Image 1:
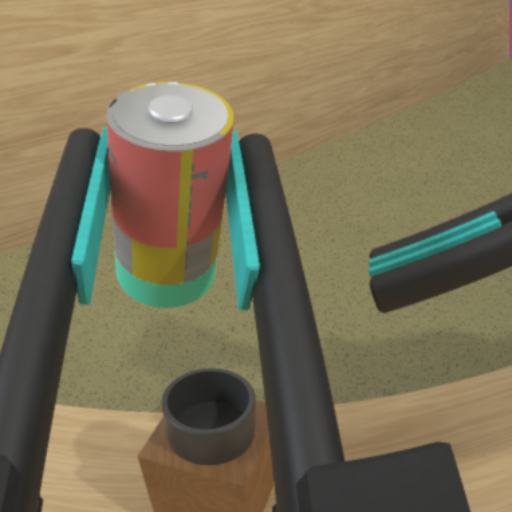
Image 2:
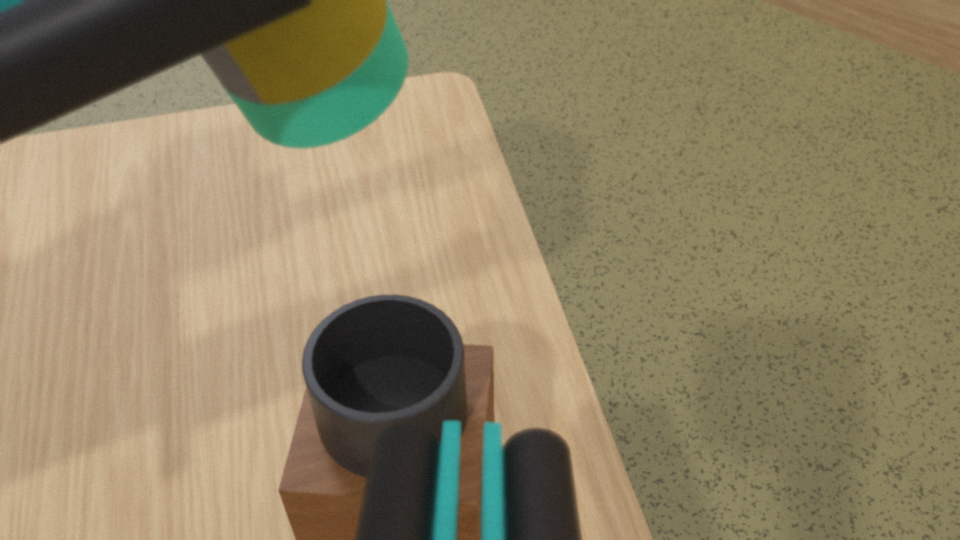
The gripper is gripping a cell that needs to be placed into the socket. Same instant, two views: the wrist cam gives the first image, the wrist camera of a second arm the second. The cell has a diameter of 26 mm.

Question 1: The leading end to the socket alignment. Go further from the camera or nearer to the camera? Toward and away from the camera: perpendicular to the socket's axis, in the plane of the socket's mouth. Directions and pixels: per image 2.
Nearer
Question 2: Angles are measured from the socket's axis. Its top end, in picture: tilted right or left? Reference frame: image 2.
left
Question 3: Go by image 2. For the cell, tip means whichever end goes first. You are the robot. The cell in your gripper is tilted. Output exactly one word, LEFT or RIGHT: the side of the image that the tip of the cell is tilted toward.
RIGHT
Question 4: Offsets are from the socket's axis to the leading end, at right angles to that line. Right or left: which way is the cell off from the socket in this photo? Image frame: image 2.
It's off to the left.
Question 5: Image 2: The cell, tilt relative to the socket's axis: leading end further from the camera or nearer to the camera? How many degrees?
9° further
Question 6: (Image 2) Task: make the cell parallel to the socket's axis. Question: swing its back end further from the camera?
Yes
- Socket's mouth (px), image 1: (208, 398)
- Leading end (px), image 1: (165, 269)
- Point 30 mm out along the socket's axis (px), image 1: (202, 336)
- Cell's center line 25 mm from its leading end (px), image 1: (167, 202)
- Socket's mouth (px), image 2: (382, 353)
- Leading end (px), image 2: (325, 80)
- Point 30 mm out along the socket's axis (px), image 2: (365, 240)
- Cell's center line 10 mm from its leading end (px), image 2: (298, 31)
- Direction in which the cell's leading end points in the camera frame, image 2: [0.24, 0.50, 0.83]
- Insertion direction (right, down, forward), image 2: [0.02, 0.68, 0.73]
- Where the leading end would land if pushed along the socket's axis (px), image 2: (367, 323)
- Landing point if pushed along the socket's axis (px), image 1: (183, 402)
